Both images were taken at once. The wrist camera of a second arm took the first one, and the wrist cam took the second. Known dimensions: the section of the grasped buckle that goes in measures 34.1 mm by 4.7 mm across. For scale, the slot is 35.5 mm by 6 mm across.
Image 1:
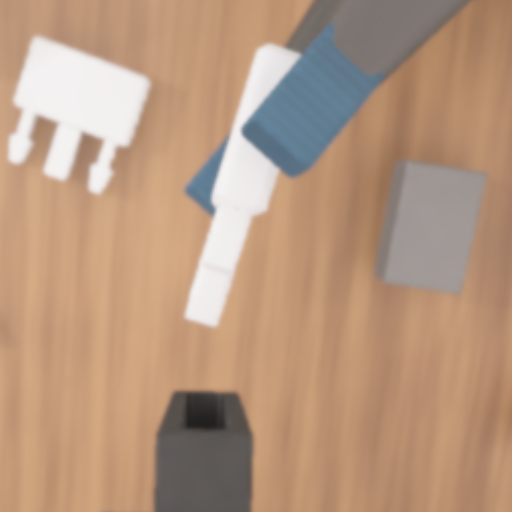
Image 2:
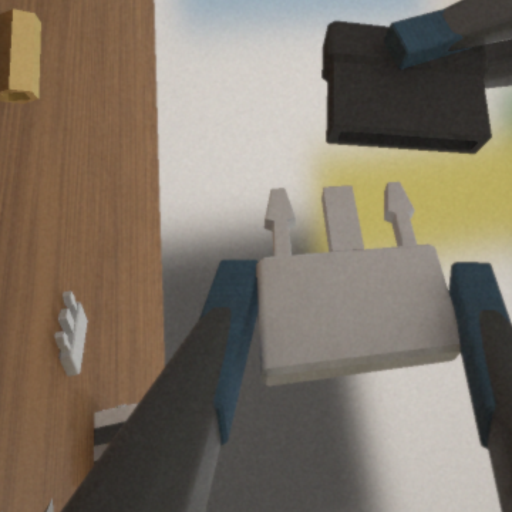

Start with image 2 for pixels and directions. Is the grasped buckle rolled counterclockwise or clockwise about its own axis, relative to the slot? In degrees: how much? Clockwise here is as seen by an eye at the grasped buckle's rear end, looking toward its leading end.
1° counterclockwise

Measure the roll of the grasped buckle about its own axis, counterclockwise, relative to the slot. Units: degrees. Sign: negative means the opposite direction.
1

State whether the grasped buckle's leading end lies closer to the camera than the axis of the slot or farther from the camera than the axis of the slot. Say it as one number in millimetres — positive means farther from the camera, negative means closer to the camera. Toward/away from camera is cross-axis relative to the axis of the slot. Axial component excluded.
-3

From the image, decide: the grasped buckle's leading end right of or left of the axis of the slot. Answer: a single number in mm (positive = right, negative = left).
-18

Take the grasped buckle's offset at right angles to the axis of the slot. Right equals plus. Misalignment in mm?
-18 mm

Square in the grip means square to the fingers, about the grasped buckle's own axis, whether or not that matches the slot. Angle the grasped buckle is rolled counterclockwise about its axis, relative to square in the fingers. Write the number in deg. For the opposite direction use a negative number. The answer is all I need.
-8

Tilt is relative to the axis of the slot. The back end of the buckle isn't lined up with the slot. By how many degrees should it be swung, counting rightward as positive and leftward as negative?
-10°

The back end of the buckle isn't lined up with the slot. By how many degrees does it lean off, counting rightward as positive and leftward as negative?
+10°

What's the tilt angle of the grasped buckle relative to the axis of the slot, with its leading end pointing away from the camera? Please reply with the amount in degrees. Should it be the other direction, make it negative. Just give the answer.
14

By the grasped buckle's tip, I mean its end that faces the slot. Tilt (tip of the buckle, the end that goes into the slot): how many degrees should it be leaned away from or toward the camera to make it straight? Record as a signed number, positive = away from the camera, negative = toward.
-14°
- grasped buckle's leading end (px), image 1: (201, 309)
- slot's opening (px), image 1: (205, 407)
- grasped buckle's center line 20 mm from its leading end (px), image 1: (238, 192)
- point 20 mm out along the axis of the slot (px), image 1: (208, 265)
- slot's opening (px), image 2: (408, 141)
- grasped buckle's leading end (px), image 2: (336, 190)
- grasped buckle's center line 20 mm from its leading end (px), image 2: (349, 270)
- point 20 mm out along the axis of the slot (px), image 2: (413, 219)
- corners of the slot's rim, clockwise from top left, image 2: (340, 130), (479, 141), (470, 150), (336, 141)
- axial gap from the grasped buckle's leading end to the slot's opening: 14 mm
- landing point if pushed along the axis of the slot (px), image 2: (336, 137)
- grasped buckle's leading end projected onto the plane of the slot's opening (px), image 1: (199, 392)
